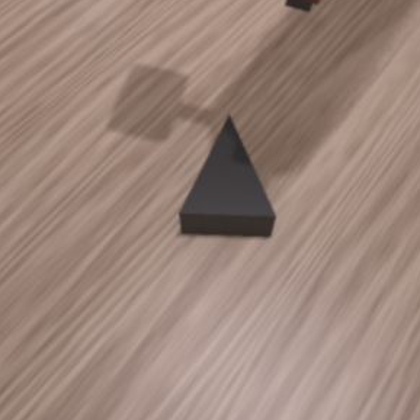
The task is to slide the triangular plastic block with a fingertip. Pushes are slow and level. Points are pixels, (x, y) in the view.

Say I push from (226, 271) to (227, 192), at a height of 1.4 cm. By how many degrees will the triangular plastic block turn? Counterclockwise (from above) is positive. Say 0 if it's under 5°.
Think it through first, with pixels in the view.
In the view, it goes mostly up.
The center of mass is at (227, 190).
The push's line passes through the center of mass.
Pushing up, through the center of mass, slides it with almost no turn.
Answer: 0
